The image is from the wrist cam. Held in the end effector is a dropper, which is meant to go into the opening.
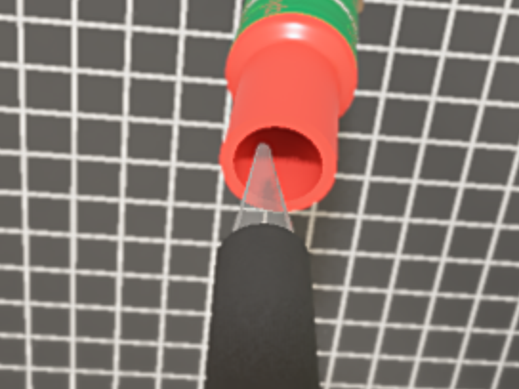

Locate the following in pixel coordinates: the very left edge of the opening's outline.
(233, 157)
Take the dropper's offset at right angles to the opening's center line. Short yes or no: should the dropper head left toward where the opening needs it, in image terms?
No
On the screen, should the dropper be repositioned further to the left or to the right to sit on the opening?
It should be repositioned further to the right.
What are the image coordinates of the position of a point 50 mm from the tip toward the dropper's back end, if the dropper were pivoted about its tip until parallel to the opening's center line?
(222, 372)
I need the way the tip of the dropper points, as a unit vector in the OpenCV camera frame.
[0.00, -0.41, 0.91]
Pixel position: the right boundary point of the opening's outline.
(322, 172)
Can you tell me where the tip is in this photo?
(263, 149)
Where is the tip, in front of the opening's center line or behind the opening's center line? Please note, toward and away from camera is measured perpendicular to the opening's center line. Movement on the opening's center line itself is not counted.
In front
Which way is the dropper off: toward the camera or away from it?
Toward the camera, 8.0 mm.
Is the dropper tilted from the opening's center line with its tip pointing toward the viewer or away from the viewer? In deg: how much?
Away, 2°
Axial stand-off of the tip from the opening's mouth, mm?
7.6 mm
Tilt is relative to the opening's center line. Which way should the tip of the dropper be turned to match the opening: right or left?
Right
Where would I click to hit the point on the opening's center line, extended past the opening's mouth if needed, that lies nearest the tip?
(274, 188)
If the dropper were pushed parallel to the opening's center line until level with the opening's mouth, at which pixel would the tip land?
(267, 126)
